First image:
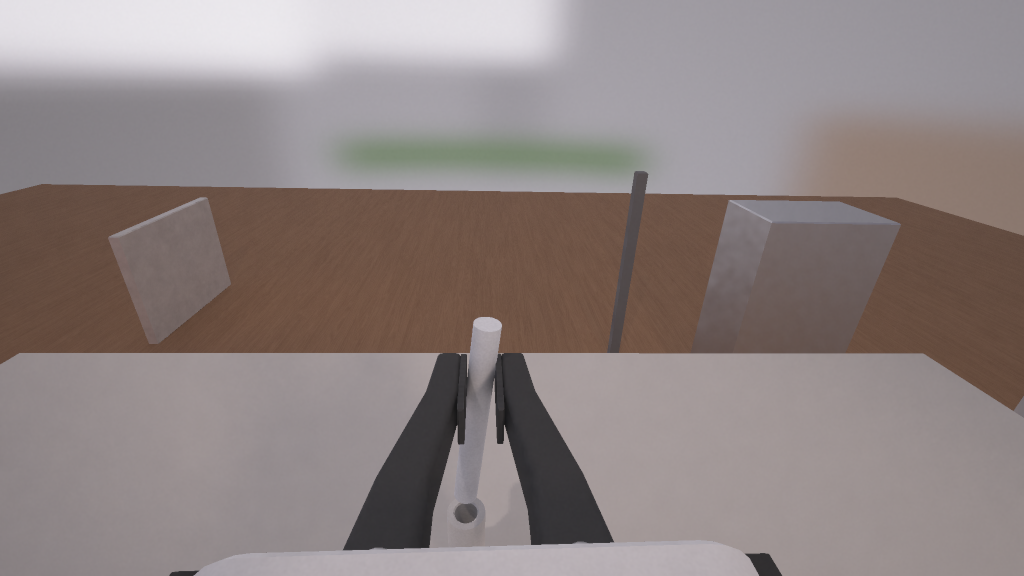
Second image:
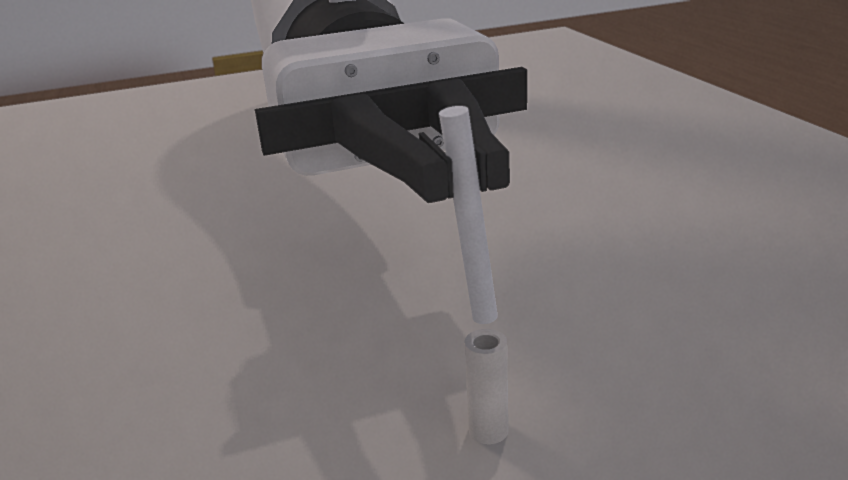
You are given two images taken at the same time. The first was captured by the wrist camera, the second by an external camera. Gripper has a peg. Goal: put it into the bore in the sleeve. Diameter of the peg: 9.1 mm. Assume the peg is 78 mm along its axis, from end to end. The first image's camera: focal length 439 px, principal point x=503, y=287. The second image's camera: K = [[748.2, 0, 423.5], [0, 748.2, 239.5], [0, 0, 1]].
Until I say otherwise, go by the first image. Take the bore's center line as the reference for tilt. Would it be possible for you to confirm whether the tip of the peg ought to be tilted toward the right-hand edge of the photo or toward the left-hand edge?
It ought to be tilted toward the right-hand edge.
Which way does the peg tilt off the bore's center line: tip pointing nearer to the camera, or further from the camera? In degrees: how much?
Further, 1°
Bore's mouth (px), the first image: x=466, y=511
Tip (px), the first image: x=465, y=493
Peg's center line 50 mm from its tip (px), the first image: x=478, y=394
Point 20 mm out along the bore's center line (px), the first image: x=465, y=476
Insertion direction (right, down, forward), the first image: [-0.02, 0.90, 0.44]
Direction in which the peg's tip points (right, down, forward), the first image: [-0.13, 0.89, 0.44]
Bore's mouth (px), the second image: x=485, y=341
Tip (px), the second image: x=485, y=316
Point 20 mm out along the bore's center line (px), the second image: x=484, y=294
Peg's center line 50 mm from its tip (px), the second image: x=466, y=192
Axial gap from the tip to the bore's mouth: 11 mm
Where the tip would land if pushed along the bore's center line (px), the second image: x=485, y=340
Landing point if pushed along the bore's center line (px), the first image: x=466, y=512
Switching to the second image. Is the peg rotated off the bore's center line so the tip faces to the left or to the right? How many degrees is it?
Right, 6°
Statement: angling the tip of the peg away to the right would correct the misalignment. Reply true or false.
false
